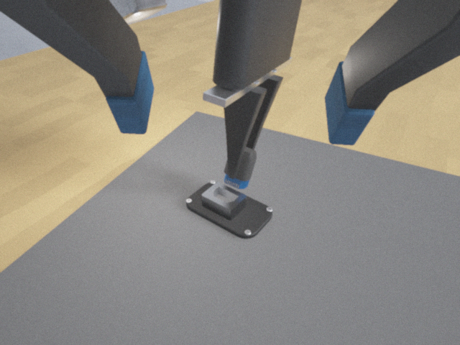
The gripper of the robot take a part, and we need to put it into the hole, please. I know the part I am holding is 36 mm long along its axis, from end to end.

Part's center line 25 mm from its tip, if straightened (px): x=235, y=162
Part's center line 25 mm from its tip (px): x=241, y=160
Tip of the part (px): x=234, y=184
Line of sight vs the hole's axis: 50.1°
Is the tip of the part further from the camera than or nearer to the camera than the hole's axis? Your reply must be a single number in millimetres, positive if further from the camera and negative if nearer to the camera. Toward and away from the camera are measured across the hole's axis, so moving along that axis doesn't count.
13.3
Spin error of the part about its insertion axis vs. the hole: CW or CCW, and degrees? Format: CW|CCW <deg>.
CCW 6.6
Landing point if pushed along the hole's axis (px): x=234, y=186
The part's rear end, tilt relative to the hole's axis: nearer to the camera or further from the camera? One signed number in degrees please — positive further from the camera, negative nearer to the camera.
15.6
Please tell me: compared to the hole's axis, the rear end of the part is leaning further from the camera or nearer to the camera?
Further
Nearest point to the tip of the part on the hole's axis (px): x=224, y=192
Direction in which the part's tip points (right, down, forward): [-0.25, 0.90, 0.34]
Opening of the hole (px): x=224, y=195
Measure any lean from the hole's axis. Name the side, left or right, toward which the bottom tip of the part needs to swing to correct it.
right
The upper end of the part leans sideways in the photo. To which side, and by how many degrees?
Right, 12.0°
